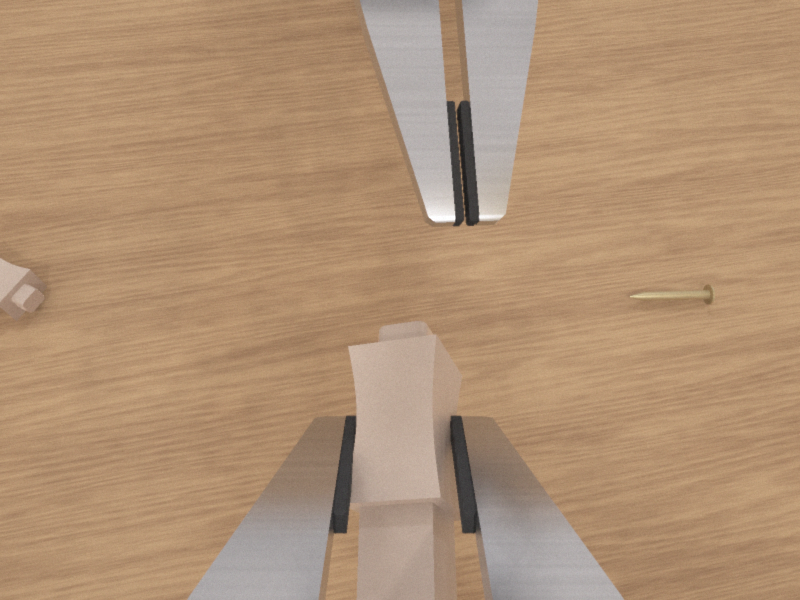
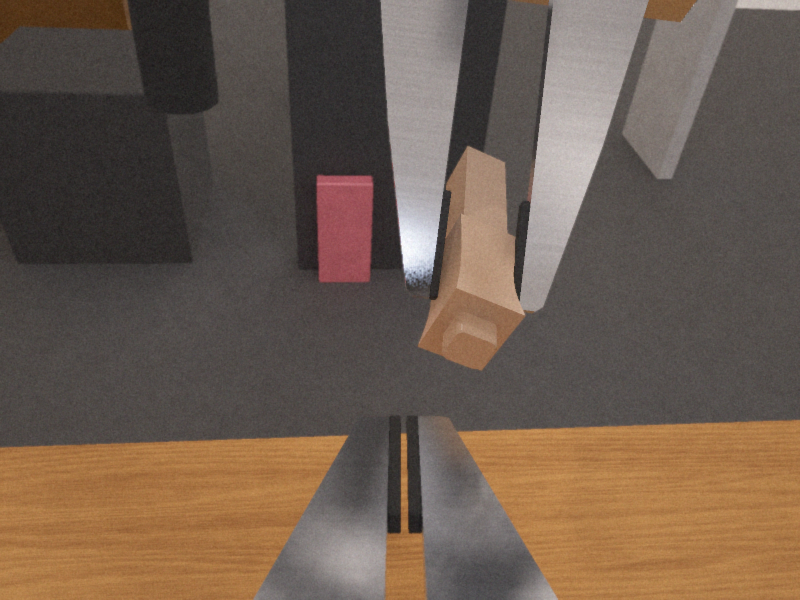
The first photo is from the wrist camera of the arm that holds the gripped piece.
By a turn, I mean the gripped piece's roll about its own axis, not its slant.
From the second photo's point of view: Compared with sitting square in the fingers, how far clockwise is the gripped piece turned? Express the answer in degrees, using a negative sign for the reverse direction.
18

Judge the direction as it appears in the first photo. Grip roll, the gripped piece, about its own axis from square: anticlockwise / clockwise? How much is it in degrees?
Anticlockwise, 18°

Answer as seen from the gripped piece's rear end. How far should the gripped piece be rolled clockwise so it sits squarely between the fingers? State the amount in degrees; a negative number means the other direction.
18
